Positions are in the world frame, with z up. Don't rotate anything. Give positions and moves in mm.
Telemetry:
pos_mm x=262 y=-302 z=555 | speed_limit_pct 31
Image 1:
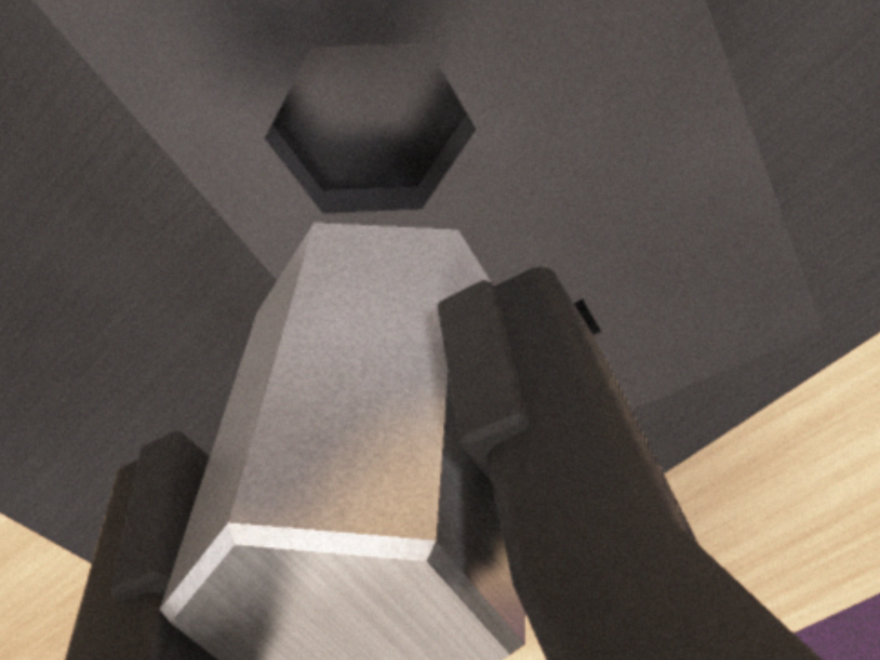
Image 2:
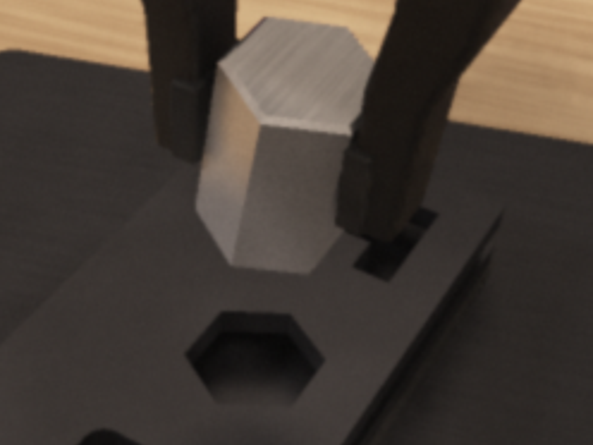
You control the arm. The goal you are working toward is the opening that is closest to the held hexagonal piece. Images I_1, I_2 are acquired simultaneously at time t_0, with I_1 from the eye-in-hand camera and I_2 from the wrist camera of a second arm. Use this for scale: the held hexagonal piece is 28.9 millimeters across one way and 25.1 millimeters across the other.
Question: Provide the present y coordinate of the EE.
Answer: -302
